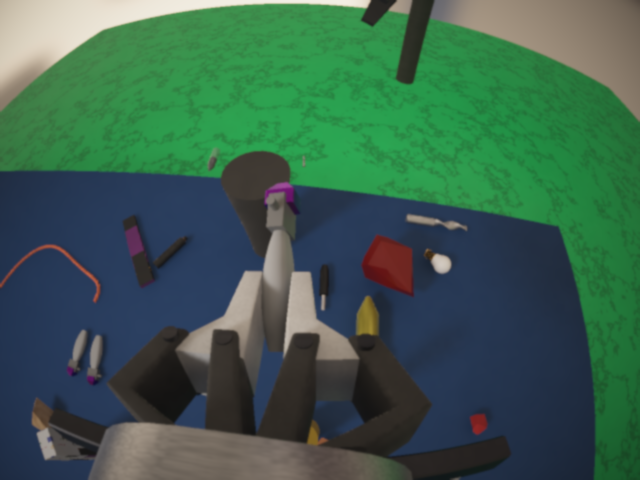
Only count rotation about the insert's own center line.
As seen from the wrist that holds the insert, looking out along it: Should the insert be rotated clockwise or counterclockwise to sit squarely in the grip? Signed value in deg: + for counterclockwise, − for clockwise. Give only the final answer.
-13
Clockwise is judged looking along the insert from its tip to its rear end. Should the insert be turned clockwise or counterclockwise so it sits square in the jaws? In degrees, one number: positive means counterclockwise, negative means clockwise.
13
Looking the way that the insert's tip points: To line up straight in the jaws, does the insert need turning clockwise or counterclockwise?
clockwise
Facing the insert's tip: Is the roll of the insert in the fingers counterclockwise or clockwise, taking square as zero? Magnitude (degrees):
clockwise, 13°
